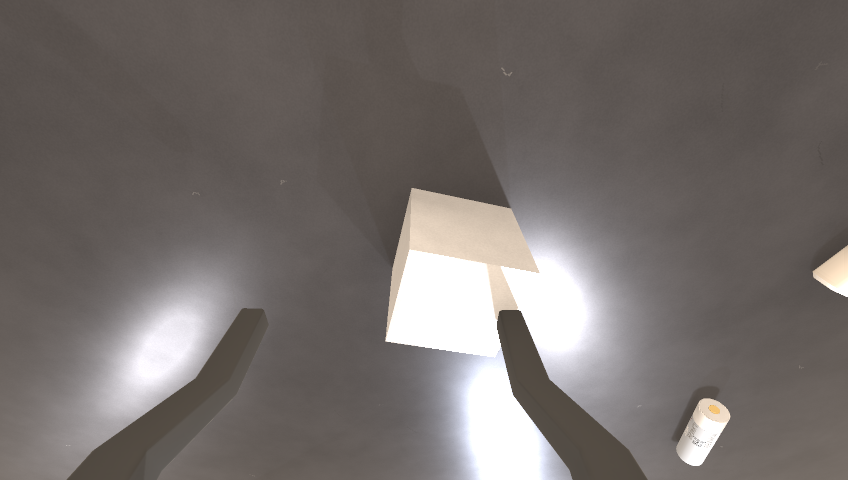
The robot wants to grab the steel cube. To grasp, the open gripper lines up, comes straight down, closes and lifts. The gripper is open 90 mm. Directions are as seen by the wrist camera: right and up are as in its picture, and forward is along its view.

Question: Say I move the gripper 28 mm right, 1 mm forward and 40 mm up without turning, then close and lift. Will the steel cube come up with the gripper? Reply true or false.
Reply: false

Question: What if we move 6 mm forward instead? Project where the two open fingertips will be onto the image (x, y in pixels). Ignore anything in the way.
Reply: (273, 314) and (494, 315)

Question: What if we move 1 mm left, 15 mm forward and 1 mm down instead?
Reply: (279, 313) and (488, 314)

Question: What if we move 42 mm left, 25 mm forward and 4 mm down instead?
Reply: (199, 315) and (395, 316)

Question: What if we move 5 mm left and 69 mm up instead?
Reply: (253, 141) and (484, 145)

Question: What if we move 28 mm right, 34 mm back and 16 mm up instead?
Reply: (310, 289) and (615, 291)

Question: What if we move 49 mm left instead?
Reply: (141, 317) and (374, 319)
